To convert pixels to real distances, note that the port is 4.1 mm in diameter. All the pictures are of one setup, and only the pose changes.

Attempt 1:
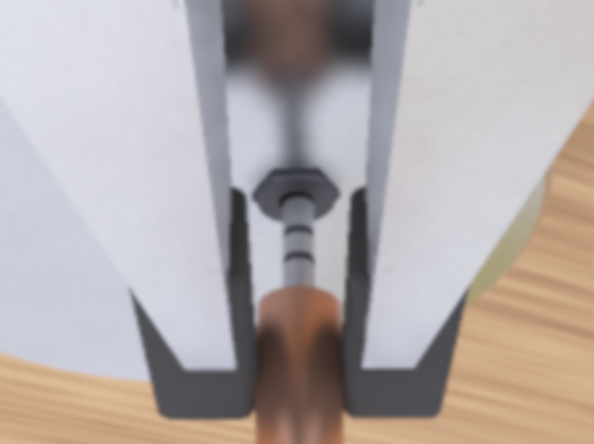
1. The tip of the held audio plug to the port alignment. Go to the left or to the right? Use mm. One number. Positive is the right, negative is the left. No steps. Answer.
0

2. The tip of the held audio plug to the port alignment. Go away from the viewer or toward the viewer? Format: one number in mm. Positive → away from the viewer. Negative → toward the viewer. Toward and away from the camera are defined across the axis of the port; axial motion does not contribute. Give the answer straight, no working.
0

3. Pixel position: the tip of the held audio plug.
[298, 203]

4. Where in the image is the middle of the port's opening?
[296, 201]

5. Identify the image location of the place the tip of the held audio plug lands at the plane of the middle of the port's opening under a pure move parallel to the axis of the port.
[298, 201]

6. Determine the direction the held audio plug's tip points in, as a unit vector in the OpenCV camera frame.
[0.00, -0.88, 0.47]

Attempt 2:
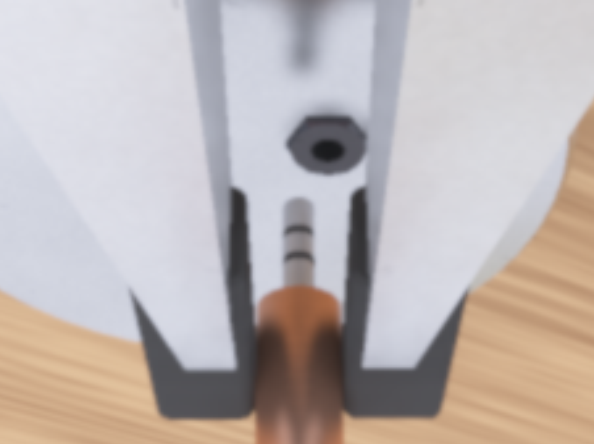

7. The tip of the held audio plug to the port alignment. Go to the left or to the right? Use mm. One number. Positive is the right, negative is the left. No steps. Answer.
+3

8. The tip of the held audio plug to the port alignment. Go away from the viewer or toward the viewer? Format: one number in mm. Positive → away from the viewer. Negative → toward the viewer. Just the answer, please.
+2

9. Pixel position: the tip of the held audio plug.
[298, 203]

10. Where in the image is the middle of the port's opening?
[328, 150]

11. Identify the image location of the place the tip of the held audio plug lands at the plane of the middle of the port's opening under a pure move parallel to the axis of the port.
[300, 140]

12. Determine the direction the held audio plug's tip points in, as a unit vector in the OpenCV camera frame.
[0.00, -0.88, 0.47]

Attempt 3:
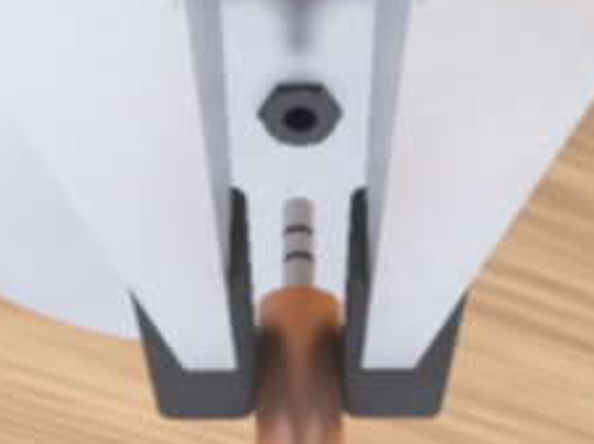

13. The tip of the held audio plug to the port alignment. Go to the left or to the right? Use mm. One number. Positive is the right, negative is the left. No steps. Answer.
0

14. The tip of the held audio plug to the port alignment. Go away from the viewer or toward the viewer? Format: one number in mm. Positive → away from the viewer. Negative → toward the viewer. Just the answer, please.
-2

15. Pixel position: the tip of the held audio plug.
[298, 203]

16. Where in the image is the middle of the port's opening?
[300, 119]

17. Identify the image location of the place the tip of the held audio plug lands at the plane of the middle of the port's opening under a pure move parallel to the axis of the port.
[298, 130]

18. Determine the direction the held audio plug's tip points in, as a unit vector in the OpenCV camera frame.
[0.00, -0.88, 0.47]

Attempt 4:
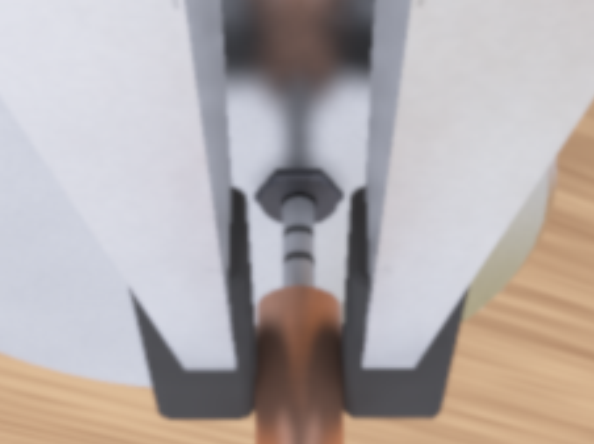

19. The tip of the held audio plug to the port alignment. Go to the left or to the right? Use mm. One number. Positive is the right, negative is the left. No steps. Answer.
0

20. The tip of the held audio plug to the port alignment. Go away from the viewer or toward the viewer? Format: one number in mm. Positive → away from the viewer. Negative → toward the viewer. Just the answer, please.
0

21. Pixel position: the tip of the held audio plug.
[298, 203]

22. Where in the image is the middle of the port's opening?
[299, 202]

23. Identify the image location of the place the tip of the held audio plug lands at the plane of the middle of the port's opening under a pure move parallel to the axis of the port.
[298, 201]

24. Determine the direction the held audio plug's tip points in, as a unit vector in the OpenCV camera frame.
[0.00, -0.88, 0.47]

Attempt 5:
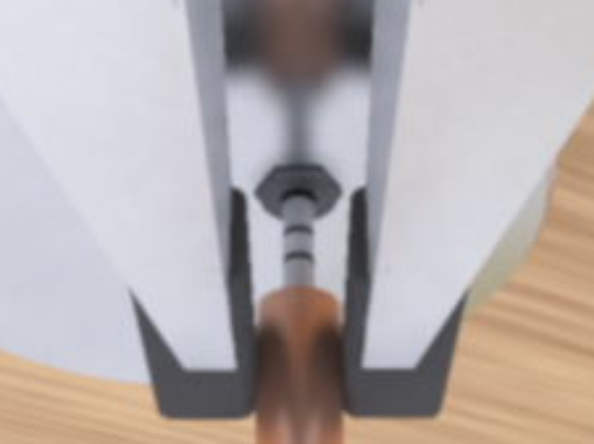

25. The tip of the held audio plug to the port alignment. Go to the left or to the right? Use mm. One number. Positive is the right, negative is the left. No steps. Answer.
0

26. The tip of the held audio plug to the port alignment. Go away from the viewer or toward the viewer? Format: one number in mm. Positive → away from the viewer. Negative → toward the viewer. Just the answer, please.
0

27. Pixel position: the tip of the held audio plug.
[298, 203]

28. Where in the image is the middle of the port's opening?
[298, 199]

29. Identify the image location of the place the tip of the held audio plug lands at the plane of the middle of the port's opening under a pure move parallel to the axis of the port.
[298, 199]

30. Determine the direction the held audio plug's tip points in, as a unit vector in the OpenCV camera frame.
[0.00, -0.88, 0.47]

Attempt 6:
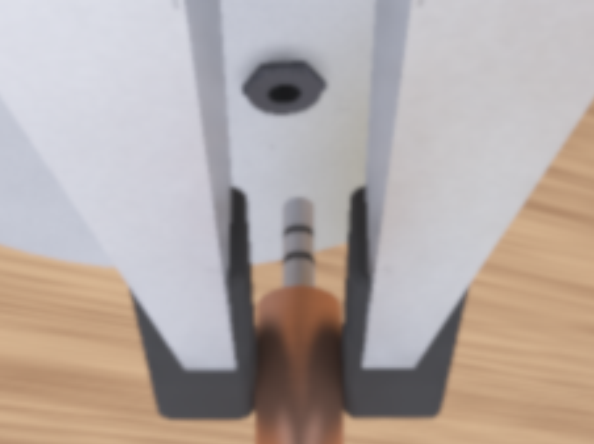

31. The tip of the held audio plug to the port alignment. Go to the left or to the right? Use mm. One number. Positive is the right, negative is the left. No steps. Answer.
-1

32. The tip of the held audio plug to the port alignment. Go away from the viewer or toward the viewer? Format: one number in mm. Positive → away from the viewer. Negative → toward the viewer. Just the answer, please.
+2

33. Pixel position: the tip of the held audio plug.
[298, 203]

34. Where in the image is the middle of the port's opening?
[284, 93]

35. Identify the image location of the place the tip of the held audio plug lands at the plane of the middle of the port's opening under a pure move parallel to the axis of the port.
[290, 85]

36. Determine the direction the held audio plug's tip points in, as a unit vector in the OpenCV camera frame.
[0.00, -0.88, 0.47]

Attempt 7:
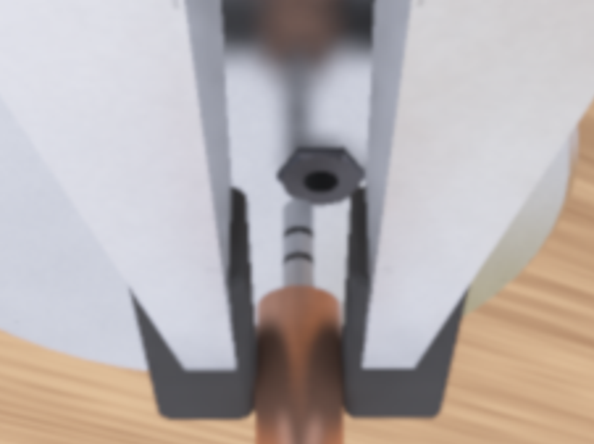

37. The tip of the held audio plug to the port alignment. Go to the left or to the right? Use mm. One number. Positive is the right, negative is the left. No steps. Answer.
+3

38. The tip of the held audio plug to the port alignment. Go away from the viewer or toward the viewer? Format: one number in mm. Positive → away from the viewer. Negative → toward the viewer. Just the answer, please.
-1

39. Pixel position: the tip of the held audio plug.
[298, 205]

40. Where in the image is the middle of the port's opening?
[321, 181]

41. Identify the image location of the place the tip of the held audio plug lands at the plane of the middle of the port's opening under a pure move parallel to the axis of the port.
[298, 187]

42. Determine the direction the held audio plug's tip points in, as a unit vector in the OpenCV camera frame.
[0.00, -0.87, 0.49]

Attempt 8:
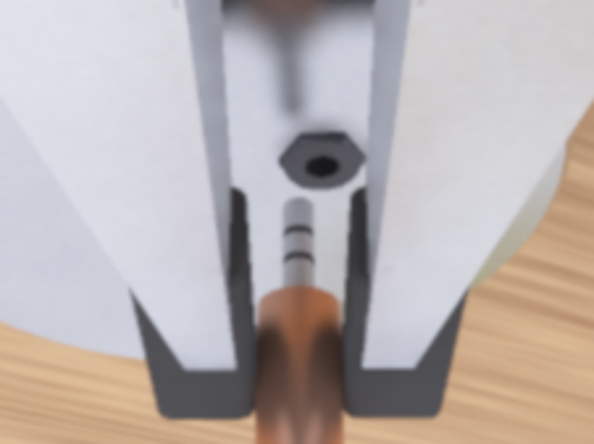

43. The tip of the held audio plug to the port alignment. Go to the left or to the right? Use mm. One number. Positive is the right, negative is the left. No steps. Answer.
+3

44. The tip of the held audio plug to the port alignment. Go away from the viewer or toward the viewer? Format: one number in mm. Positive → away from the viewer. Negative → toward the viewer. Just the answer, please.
0

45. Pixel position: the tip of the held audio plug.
[298, 203]

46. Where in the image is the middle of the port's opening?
[322, 166]

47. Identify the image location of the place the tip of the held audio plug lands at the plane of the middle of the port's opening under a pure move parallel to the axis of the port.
[296, 166]

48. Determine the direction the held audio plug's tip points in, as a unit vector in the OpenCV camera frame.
[0.00, -0.88, 0.47]
